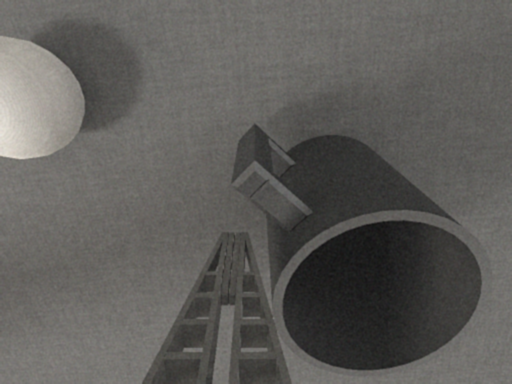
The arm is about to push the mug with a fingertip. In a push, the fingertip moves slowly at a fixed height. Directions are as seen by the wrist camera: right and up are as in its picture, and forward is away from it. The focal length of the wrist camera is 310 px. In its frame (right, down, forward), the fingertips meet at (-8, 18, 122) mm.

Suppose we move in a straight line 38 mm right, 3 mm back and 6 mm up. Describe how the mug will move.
It slides, and turns clockwise by about 20° (seen from above).

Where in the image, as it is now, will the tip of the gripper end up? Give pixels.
(332, 223)

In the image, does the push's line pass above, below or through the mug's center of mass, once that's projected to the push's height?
Above it

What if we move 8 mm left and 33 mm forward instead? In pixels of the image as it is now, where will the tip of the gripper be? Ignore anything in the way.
(223, 228)

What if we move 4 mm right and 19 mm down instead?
(246, 285)

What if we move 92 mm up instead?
(235, 4)

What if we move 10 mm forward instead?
(236, 234)
